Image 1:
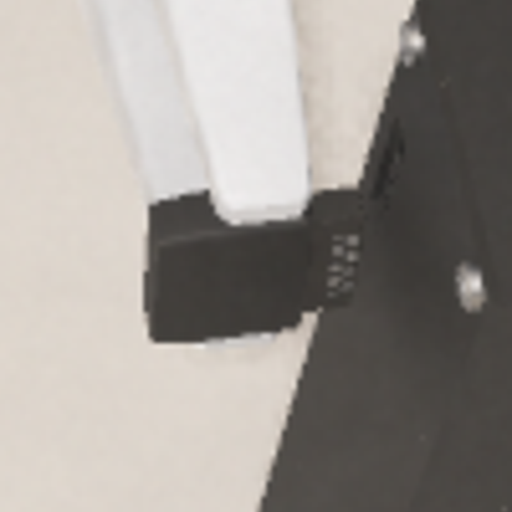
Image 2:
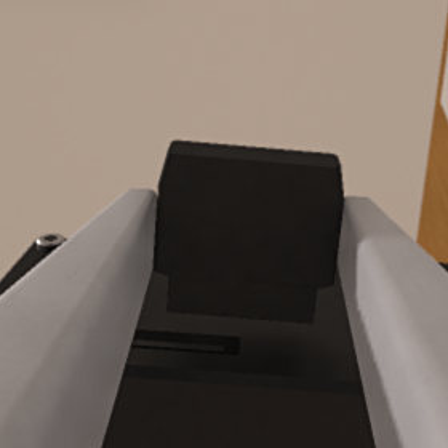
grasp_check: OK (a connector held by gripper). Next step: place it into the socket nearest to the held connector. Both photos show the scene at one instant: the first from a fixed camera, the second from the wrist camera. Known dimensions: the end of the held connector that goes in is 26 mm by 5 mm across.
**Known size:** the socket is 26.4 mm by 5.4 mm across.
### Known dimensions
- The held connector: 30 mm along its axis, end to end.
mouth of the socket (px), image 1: [386, 173]
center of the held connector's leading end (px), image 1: [354, 246]
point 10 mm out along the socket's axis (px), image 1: [317, 181]
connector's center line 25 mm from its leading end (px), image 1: [182, 270]
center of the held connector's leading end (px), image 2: [240, 310]
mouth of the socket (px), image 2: [164, 340]
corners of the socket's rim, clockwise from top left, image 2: [95, 326], [241, 336], [238, 355], [85, 344]
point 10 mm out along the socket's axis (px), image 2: [165, 287]
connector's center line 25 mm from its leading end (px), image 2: [252, 179]
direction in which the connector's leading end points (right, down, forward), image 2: [-0.09, 0.98, 0.19]
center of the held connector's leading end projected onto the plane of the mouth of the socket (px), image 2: [239, 330]
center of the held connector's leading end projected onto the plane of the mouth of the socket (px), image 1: [380, 243]
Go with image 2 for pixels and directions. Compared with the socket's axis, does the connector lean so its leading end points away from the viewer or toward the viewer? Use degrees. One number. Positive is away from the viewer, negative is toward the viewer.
0
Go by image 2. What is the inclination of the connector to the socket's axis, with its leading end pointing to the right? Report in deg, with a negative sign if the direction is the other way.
-3
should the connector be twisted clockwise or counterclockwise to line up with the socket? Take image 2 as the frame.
clockwise
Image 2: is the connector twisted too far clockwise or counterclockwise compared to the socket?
counterclockwise
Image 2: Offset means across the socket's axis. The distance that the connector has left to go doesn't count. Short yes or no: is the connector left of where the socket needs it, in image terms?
No
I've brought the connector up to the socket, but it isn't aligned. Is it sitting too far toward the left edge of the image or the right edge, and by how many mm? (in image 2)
The right edge, 13 mm
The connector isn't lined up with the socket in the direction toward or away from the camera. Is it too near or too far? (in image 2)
Too far
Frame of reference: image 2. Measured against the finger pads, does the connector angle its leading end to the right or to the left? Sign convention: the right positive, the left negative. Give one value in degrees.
-3
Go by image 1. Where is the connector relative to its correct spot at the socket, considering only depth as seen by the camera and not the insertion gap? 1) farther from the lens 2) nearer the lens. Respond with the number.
1
